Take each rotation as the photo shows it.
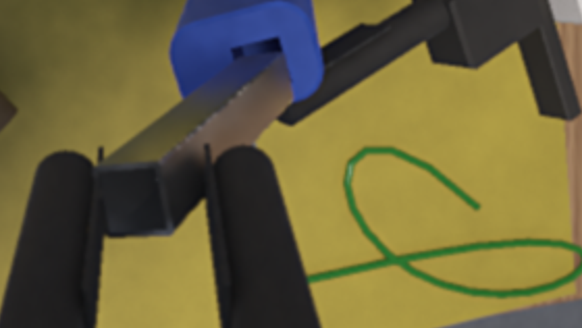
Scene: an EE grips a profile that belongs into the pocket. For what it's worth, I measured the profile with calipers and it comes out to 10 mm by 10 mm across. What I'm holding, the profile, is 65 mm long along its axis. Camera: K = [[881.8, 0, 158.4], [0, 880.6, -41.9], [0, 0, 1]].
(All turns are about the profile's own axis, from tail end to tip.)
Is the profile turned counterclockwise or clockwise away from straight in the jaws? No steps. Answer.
Counterclockwise
